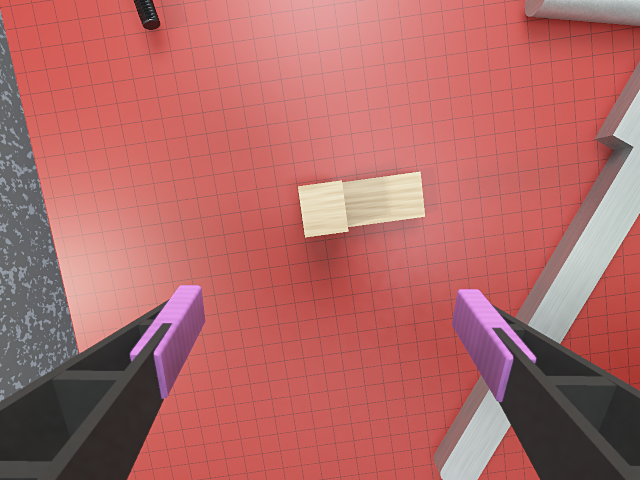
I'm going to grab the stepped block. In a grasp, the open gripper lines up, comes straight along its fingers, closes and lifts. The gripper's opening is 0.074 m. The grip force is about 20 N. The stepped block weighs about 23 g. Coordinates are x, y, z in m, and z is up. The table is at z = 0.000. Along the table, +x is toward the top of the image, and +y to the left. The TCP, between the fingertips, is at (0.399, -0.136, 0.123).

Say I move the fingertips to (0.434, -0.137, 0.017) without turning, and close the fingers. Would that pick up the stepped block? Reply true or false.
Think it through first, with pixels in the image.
Open fingertips: (261, 192) and (389, 194)
Their height above the table: 0.017 m
Way in: clear.
The fingers overlap it by 0.023 m from their tips.
Width at the pads: 0.024 m
Once gripped, the pads press on it head-on.
Weight: about 23 g
Center of mass: (345, 204)
The pads can hold that.
Answer: true
